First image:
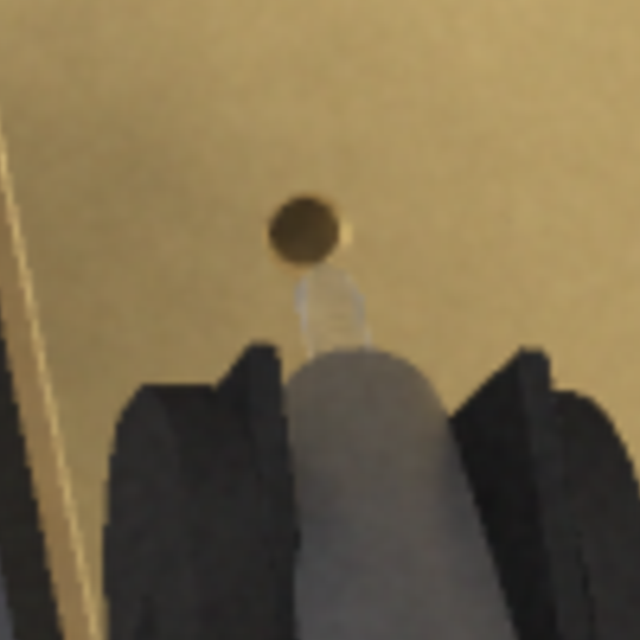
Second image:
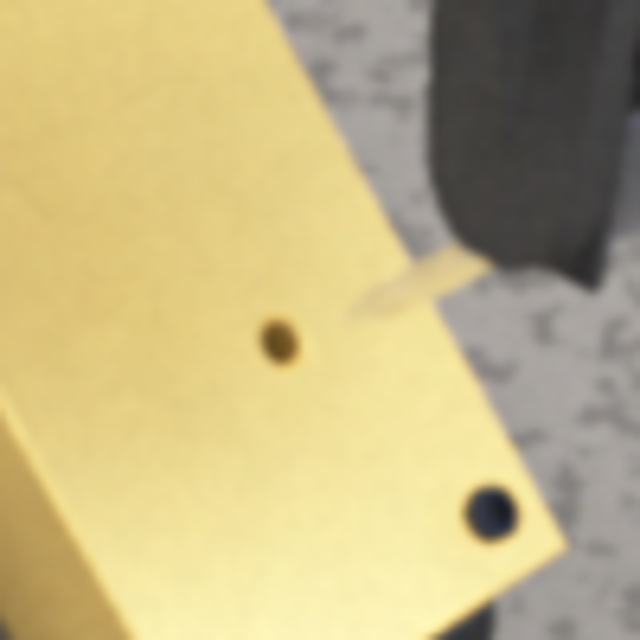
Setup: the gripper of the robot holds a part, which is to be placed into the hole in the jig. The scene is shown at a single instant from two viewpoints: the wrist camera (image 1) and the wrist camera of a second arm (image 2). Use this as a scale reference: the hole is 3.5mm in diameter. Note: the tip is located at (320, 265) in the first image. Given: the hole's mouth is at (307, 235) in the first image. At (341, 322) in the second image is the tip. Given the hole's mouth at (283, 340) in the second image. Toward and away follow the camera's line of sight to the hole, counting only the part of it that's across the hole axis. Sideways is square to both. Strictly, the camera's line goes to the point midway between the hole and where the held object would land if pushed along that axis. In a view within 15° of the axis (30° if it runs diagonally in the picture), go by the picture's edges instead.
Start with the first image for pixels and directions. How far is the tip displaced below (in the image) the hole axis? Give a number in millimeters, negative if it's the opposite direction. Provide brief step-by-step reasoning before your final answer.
Tip at (320, 265), hole at (307, 235)
Gap along the axis ≈ 6.1 mm
Pushed straight in, it lands at (286, 221)
Its miss has a component of 14.5 px toward the top of the picture
Scale that way ≈ 19.36 px/mm
Offset = 14.5 / 19.36 = 0.7 mm
So: -0.7
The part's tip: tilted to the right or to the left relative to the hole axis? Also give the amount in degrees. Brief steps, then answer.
Tip at (320, 265)
30 mm back along its center line: (383, 538)
If it were straight, that would be at (540, 547)
The difference has a component of 152.9 px to the left
At about 26.14 px/mm, that's 152.9 / 26.14 = 5.8 mm
Its back end leans asin(5.8 / 30) = 11° that way, so its tip points to the right
So: Right, 11°
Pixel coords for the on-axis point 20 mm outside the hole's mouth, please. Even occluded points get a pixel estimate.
(432, 395)
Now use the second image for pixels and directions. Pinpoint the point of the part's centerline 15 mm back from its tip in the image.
(484, 250)
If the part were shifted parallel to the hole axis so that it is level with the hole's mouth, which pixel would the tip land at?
(297, 347)
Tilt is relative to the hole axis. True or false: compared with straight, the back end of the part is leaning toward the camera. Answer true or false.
false
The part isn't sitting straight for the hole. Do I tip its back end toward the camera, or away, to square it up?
Toward
